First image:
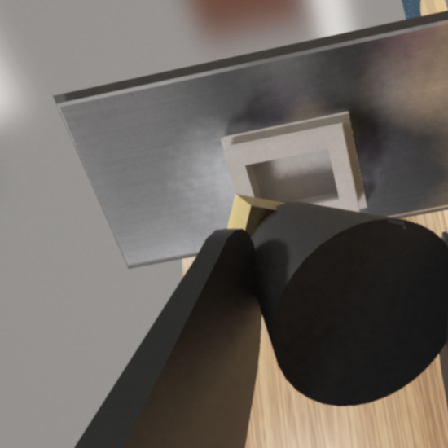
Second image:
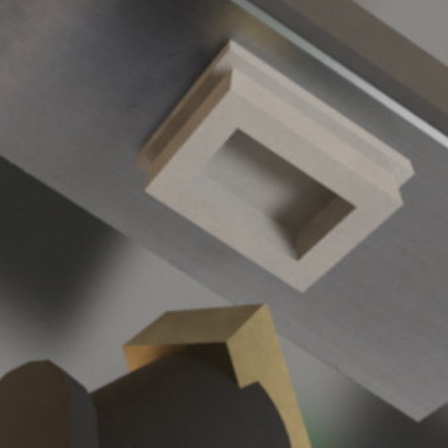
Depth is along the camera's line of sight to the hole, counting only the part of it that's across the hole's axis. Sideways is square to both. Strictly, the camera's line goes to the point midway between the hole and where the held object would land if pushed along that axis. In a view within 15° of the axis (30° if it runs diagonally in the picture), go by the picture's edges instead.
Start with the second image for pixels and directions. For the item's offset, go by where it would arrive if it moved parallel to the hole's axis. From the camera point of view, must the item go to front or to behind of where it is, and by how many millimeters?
To behind, 0.6 mm
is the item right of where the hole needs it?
no
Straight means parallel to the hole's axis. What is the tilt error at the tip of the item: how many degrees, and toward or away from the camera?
19° away from the camera
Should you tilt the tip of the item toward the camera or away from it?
toward
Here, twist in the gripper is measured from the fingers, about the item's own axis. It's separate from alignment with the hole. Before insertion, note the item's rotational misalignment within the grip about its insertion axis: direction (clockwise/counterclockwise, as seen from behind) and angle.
Clockwise, 18°
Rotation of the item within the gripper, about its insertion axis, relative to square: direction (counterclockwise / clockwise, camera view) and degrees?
clockwise, 18°
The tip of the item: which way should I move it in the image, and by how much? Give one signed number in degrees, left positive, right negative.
23°
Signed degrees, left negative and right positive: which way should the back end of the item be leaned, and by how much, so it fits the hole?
+23°
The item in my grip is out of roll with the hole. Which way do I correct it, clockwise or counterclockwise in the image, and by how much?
Counterclockwise, by 30°.
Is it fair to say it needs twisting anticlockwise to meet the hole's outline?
Yes
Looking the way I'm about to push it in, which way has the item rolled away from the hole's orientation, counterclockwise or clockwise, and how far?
Clockwise, 30°.
